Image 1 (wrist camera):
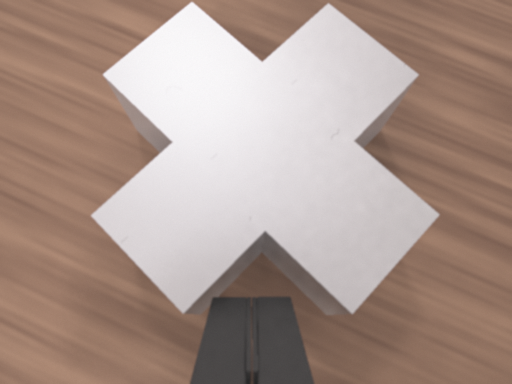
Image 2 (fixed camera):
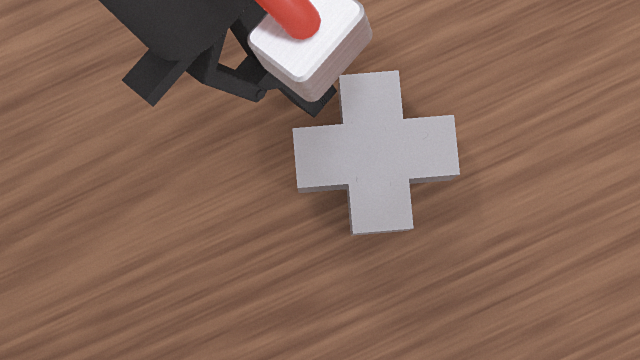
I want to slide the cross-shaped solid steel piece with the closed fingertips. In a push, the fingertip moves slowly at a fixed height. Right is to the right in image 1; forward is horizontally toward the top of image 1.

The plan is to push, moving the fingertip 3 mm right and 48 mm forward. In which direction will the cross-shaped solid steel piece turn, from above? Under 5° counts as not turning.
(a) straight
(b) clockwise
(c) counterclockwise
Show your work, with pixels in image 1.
The push goes from (251, 329) to (262, 138).
In image 1, it goes mostly up.
The center of mass is at (262, 165).
The push's line passes through the center of mass.
Pushing up, through the center of mass, slides it with almost no turn.
Answer: a

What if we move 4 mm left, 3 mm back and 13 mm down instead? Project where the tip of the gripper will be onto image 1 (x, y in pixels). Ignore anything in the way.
(237, 341)
